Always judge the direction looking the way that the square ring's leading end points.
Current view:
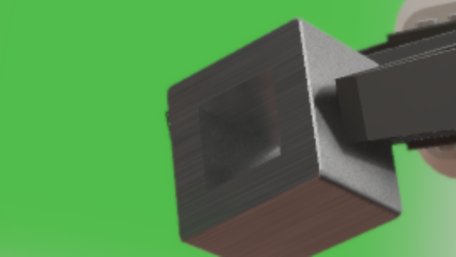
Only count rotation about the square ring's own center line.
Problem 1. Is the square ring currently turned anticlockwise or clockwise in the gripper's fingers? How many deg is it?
Clockwise, 16°
